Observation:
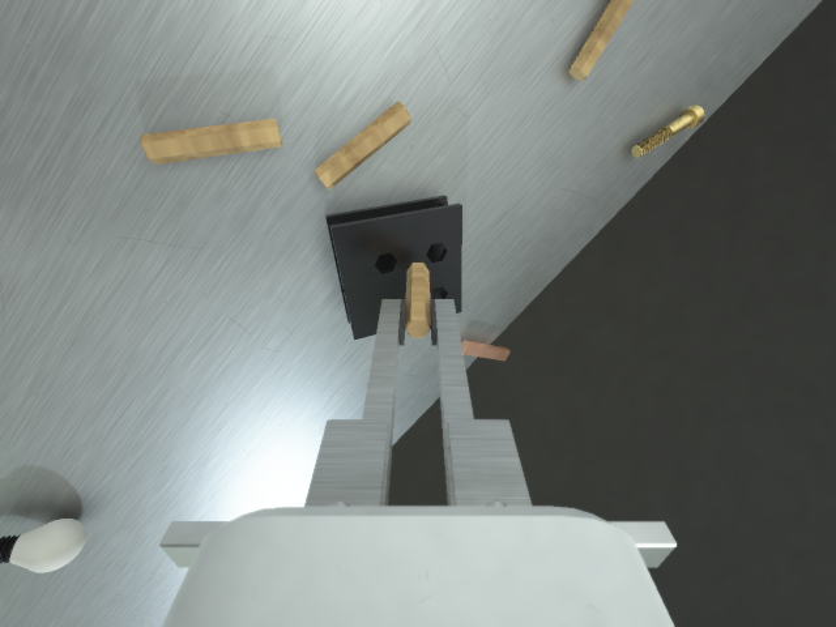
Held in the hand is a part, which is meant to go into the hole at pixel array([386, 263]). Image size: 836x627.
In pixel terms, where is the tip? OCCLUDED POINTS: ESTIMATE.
(418, 270)
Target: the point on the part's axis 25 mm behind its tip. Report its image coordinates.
(418, 289)
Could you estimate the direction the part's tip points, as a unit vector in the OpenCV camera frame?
[0.00, -0.55, 0.84]
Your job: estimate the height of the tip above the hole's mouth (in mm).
10.8
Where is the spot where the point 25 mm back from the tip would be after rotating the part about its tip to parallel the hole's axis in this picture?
(432, 287)
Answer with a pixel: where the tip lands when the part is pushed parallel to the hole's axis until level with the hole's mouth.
(412, 263)
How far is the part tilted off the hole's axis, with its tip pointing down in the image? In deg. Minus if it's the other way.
-1
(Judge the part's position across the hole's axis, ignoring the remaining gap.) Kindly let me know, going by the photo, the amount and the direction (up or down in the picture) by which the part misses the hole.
Down, 2.9 mm
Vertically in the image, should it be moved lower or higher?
Higher
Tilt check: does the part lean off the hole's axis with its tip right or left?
right
